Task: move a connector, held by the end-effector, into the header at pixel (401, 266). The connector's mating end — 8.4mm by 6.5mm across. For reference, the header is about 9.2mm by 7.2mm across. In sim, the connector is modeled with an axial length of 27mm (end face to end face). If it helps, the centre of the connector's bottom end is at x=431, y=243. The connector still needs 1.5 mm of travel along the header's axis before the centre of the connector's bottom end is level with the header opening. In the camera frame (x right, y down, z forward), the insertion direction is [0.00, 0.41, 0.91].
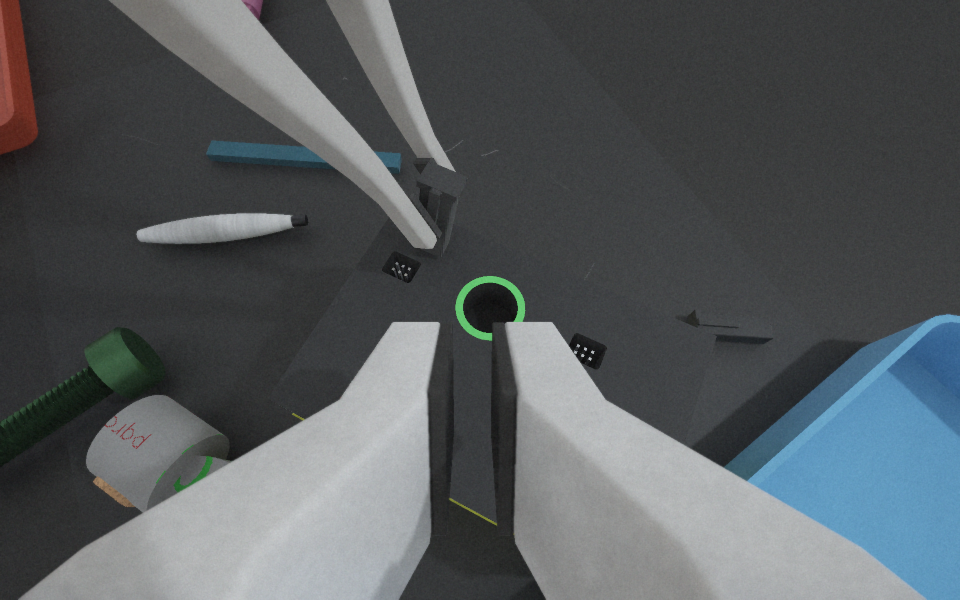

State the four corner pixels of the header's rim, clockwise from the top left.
x=393, y=250, x=422, y=263, x=409, y=284, x=380, y=270
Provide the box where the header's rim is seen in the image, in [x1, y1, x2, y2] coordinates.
[380, 250, 422, 284]
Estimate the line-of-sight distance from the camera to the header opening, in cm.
13.5 cm
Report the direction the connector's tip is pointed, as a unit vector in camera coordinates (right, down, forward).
[-0.17, 0.47, 0.87]
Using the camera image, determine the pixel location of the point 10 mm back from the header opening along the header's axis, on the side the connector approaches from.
x=396, y=248
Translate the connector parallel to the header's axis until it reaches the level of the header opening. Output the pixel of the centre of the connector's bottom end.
x=431, y=246
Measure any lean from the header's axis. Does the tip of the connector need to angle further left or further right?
Further right
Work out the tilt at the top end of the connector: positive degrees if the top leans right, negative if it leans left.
+10°
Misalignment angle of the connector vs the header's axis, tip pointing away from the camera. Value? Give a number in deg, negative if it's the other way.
-2
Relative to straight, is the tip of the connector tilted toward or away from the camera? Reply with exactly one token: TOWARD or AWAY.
TOWARD
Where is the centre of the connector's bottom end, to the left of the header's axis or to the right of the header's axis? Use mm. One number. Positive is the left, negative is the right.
-9.5
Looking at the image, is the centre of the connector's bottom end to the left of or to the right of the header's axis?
right
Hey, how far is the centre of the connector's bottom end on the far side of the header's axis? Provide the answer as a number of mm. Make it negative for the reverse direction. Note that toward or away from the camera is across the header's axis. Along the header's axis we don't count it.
4.5
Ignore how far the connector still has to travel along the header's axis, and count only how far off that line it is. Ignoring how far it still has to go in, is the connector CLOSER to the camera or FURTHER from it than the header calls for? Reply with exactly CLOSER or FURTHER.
FURTHER
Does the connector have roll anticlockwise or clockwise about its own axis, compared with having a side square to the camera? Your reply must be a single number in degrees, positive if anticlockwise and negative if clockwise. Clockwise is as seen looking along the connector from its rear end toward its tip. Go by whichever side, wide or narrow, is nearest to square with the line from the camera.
-16
